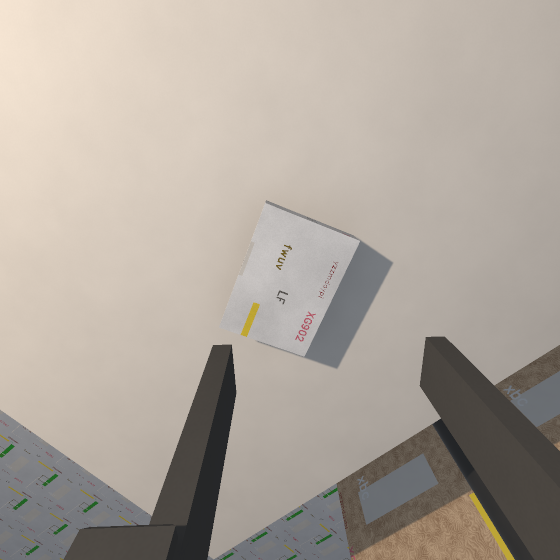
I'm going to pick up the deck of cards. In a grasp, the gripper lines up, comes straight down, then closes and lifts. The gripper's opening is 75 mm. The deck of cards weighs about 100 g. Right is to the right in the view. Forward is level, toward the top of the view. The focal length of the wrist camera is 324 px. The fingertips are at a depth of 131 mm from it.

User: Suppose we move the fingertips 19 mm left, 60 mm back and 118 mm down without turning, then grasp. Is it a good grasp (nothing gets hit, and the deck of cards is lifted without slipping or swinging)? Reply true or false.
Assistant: false

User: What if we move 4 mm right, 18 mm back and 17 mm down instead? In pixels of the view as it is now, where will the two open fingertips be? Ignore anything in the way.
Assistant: [248, 377] and [407, 371]

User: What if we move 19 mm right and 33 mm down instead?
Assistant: [280, 327] and [430, 322]

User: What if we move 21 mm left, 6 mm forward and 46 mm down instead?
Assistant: [205, 307] and [346, 302]

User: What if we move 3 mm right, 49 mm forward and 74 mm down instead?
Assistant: [252, 218] and [384, 213]

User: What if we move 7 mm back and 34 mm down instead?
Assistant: [243, 339] and [390, 333]

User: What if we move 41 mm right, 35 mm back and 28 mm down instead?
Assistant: [322, 391] and [466, 386]

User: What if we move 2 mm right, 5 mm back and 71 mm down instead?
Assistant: [251, 306] and [373, 302]

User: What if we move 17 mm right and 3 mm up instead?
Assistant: [275, 370] and [465, 363]
